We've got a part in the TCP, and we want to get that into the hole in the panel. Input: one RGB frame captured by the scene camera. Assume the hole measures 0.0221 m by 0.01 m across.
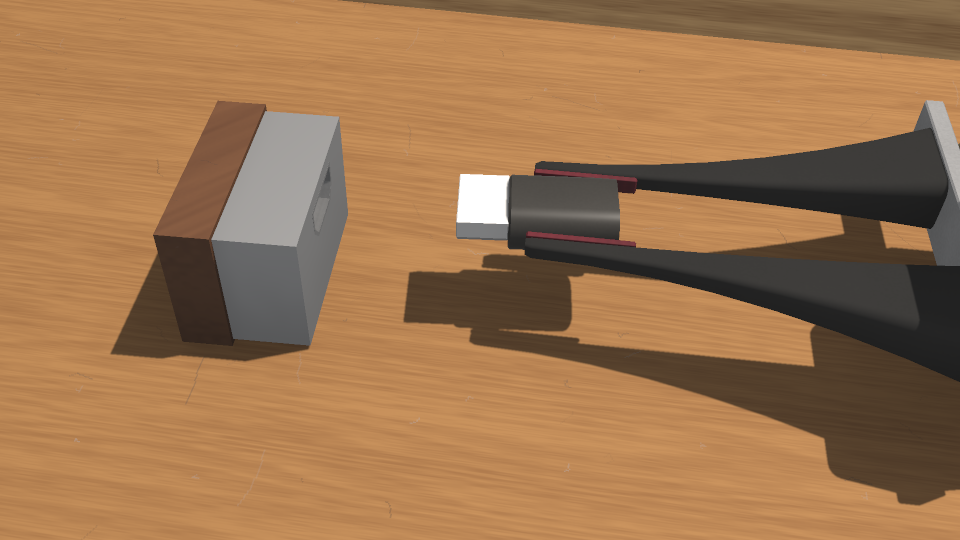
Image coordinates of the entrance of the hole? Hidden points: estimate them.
(322, 202)

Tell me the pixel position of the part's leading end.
(457, 209)

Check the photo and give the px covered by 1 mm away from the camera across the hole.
0.7

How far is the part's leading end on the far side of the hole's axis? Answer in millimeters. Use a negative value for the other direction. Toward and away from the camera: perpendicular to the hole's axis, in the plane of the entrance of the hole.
-0.8

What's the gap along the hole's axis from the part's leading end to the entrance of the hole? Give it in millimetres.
40.2 mm

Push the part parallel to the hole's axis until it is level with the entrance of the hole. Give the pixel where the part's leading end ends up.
(322, 198)

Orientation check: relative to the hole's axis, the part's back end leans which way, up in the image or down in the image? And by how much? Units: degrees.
Up, 2°

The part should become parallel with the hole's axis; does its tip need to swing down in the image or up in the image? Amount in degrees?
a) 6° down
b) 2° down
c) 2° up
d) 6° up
c

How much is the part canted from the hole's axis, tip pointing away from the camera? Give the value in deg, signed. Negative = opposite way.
-3

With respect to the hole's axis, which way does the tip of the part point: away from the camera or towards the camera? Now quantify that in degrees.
Towards, 3°

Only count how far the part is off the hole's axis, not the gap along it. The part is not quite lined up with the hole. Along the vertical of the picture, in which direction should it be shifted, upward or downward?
Downward

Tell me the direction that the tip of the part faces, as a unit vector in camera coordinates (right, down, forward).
[-1.00, -0.04, 0.01]
